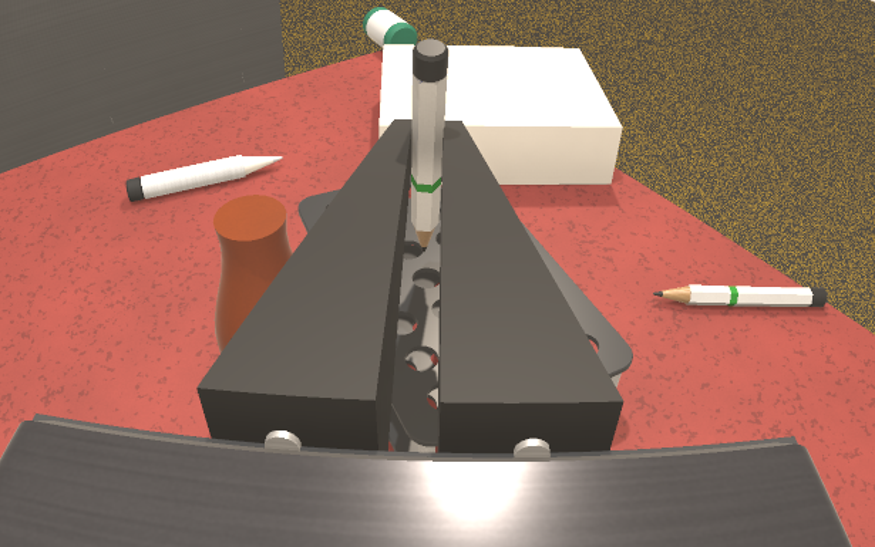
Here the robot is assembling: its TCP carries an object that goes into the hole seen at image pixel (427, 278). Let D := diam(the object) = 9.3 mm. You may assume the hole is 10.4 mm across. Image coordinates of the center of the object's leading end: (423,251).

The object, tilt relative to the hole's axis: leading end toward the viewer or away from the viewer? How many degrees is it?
away, 13°
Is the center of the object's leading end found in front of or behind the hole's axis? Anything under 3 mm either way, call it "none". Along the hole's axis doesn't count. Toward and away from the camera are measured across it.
behind
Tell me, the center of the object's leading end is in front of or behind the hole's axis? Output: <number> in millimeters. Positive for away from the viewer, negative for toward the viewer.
6.9
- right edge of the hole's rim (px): (442,278)
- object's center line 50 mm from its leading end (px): (427,150)
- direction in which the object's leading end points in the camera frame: [-0.06, 0.66, 0.75]
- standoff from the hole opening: 6.4 mm
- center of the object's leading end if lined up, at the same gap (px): (427,264)
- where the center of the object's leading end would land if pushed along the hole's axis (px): (423,264)
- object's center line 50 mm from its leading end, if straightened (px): (426,127)
